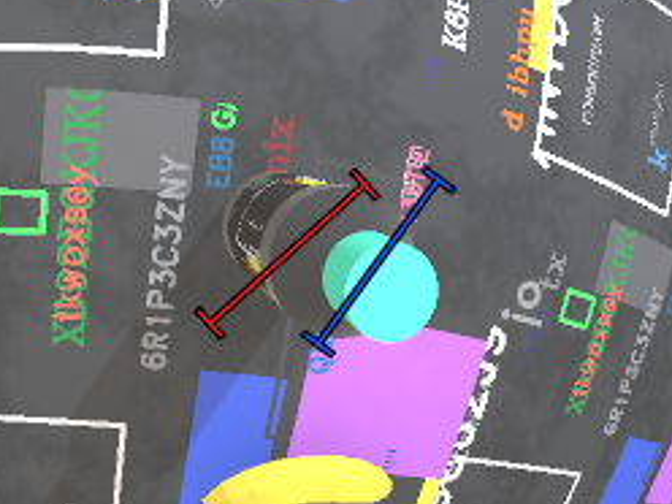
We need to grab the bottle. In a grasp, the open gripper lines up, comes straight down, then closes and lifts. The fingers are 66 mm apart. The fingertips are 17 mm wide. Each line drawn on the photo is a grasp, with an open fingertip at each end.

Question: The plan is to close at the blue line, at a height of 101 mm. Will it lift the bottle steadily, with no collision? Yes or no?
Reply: Yes
